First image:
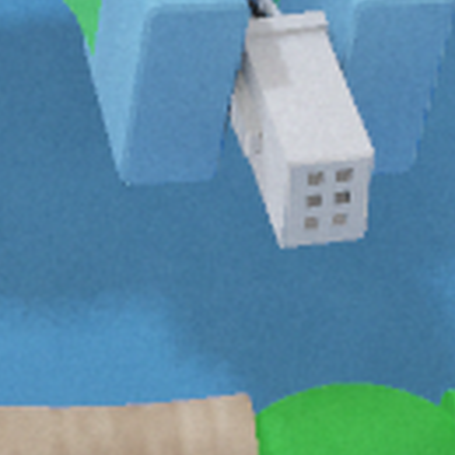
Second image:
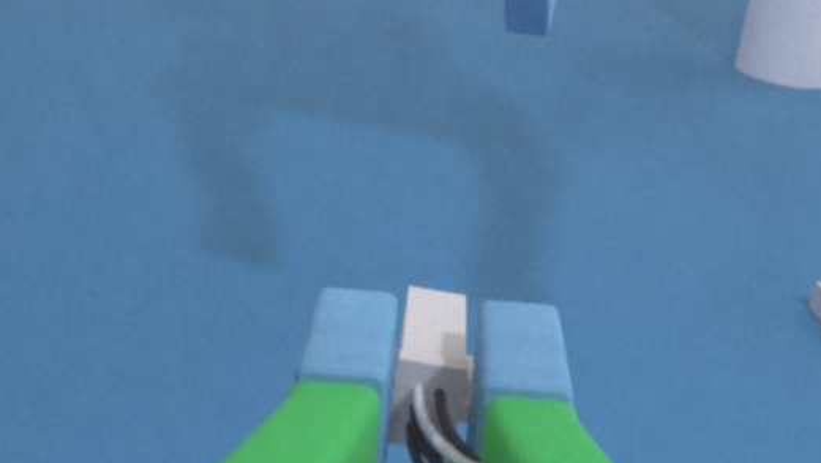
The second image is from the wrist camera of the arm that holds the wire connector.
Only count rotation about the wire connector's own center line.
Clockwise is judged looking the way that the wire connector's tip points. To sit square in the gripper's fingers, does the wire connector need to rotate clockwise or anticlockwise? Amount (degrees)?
anticlockwise, 6°
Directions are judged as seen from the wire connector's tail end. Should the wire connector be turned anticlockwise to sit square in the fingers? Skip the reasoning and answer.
yes
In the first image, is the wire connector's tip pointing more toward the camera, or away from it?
toward
